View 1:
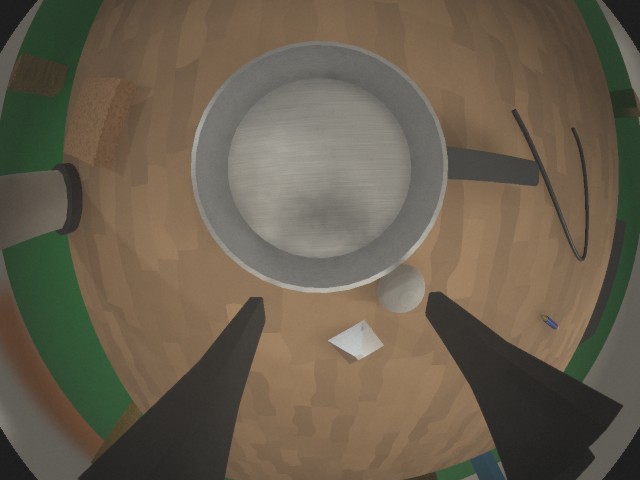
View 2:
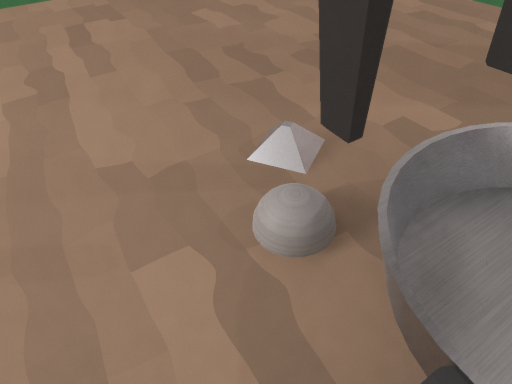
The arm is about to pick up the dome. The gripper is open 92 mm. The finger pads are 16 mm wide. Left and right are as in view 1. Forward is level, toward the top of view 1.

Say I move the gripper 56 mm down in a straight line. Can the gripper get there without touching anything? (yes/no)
no
